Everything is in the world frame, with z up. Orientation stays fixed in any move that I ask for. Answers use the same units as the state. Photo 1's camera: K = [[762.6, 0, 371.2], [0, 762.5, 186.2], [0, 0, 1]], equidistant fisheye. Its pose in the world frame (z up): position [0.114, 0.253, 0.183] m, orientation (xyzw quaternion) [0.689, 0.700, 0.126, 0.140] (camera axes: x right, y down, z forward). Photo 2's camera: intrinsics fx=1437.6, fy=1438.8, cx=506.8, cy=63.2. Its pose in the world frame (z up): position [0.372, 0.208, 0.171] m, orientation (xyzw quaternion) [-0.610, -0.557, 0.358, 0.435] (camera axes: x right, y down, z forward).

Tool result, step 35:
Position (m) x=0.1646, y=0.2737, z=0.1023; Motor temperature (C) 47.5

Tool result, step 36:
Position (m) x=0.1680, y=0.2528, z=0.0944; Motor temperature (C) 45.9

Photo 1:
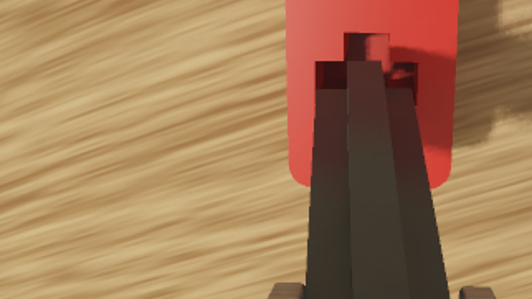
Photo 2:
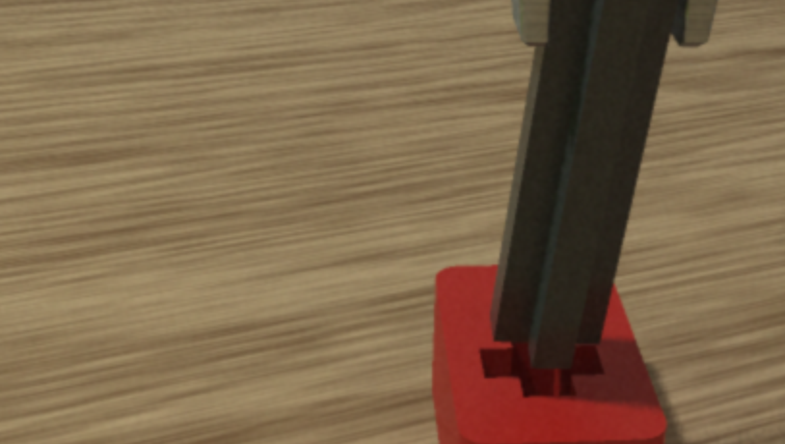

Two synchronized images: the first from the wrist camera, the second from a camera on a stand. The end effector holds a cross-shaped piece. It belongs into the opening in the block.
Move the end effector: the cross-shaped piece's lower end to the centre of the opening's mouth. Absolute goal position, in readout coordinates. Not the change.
x=0.1657, y=0.2530, z=0.0863
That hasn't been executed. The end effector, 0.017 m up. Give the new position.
x=0.1680, y=0.2528, z=0.1114
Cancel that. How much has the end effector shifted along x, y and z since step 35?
x=0.0034, y=-0.0209, z=-0.0079
